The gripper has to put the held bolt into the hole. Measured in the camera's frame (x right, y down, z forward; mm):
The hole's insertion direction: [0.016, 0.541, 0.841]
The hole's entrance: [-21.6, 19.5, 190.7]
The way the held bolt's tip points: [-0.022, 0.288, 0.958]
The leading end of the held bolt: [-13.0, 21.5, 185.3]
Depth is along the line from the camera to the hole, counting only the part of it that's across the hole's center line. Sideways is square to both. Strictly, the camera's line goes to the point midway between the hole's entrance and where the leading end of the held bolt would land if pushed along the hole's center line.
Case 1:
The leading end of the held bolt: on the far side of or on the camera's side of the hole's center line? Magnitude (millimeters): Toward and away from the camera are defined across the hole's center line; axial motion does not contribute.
6.5 mm to the camera's side
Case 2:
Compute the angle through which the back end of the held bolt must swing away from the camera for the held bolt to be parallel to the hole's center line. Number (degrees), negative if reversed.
16
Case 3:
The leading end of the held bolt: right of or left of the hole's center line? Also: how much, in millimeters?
7.3 mm right
